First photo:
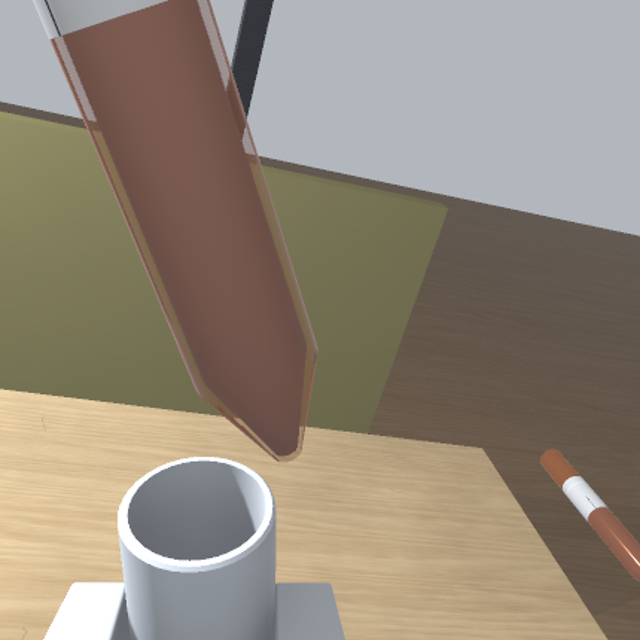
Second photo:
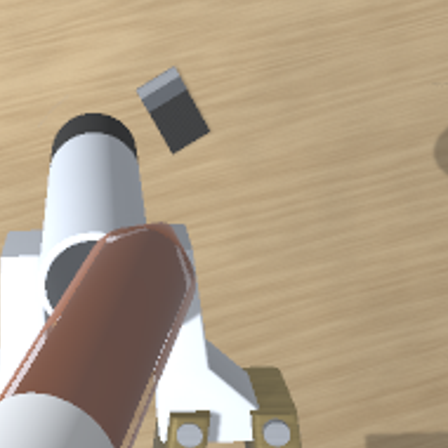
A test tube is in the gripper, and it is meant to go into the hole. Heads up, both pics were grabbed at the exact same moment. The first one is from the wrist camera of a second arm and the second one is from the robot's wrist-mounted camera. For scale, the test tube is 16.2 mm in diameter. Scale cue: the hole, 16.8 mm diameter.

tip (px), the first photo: (287, 451)
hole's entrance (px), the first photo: (197, 505)
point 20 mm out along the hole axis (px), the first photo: (189, 363)
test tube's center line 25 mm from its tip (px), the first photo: (230, 293)
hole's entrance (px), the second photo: (95, 286)
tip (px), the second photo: (162, 233)
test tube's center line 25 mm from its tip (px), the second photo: (122, 311)
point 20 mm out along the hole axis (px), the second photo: (96, 348)
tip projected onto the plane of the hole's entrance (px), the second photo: (162, 231)
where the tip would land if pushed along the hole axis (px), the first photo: (287, 455)

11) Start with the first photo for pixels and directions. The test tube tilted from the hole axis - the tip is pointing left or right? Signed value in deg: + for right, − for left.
17

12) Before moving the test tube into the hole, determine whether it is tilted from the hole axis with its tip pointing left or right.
right

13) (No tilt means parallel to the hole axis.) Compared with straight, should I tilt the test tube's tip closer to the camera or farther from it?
Closer to the camera.

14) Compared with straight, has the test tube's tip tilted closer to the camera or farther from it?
Farther from the camera.

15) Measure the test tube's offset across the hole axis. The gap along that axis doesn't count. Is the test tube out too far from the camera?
Yes

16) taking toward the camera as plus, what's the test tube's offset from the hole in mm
-9 mm

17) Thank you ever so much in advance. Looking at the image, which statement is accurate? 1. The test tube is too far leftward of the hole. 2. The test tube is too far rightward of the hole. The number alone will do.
2
